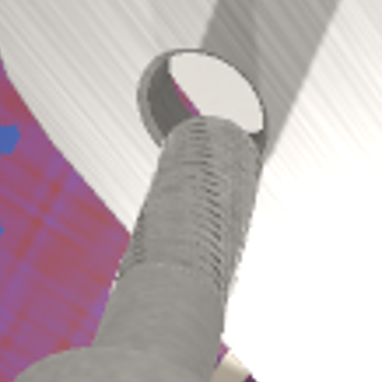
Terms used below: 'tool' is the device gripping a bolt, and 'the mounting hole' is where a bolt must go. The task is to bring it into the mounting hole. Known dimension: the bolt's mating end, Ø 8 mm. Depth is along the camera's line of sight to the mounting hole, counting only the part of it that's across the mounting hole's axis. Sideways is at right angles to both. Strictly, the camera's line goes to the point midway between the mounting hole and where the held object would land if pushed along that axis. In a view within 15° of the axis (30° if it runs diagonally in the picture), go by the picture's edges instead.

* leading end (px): (213, 160)
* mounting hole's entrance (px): (203, 113)
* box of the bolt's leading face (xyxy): [164, 114, 262, 204]
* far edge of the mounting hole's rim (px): (176, 154)
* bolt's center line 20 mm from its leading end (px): (175, 289)
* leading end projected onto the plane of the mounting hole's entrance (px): (220, 150)
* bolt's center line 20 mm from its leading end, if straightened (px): (127, 291)
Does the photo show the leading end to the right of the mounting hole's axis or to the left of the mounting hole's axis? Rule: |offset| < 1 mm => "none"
right
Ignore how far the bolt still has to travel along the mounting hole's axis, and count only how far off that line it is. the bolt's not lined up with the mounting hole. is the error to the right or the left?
to the right
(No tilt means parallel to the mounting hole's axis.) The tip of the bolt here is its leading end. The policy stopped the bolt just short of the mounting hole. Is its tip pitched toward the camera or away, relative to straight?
Its tip is pitched away from the camera.
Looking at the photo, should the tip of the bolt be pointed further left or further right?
It should be pointed further right.
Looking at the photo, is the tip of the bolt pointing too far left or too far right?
It's pointing too far left.
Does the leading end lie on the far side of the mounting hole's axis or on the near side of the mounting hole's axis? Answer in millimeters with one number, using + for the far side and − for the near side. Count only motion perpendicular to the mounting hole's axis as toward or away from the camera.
1.8
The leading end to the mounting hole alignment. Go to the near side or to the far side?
near side
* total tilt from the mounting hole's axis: 10°
